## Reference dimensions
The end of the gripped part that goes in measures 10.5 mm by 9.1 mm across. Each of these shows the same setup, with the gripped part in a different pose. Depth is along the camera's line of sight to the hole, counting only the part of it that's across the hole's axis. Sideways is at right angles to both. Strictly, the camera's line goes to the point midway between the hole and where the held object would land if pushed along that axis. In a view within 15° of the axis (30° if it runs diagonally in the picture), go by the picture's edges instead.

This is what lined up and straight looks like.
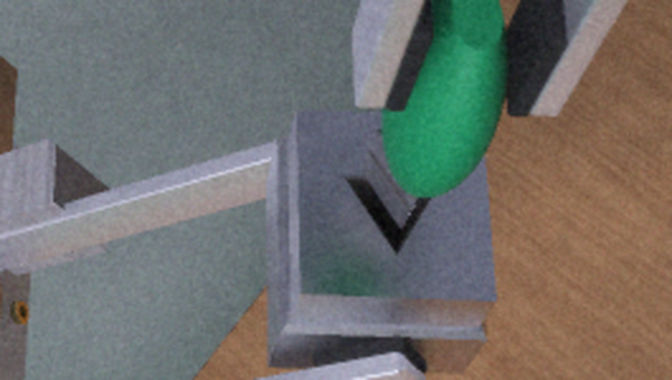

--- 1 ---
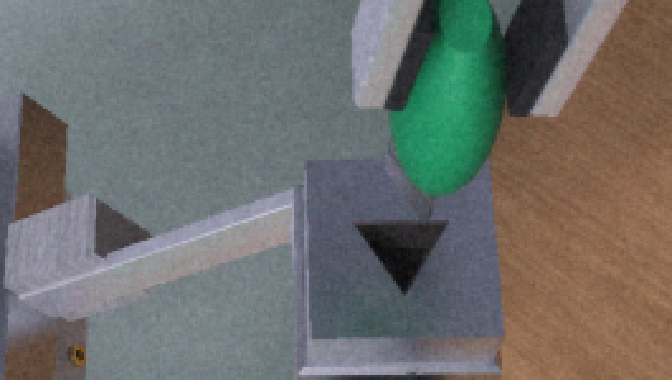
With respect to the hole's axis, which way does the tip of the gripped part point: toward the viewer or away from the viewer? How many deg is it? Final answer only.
2.1° away
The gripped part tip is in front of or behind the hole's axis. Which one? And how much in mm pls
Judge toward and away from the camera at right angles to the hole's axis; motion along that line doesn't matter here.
4.0 mm behind
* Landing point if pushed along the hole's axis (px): (413, 223)
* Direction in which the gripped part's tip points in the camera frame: [0.07, 0.31, 0.95]

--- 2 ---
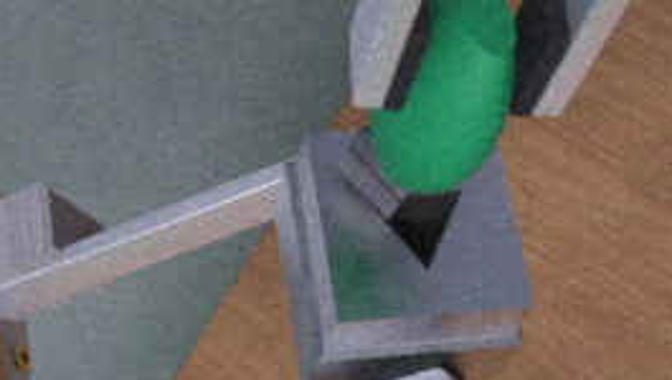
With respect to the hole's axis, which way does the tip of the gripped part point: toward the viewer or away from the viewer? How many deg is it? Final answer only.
0.0°
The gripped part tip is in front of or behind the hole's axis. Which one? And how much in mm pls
2.2 mm behind
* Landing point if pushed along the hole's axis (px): (374, 185)
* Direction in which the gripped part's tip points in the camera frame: [-0.17, 0.28, 0.94]

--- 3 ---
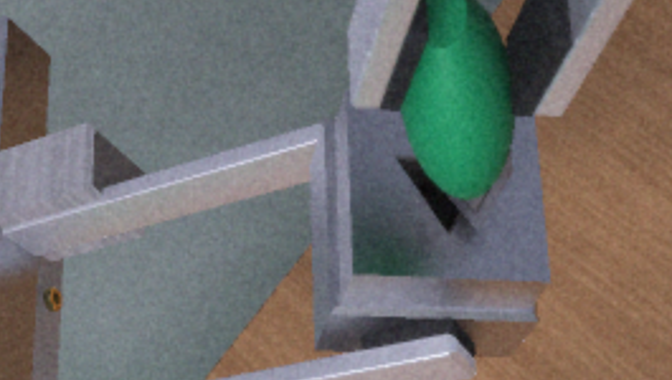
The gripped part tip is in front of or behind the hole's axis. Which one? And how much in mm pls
1.3 mm in front
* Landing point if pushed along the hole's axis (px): (472, 205)
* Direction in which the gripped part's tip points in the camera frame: [0.32, 0.37, 0.87]
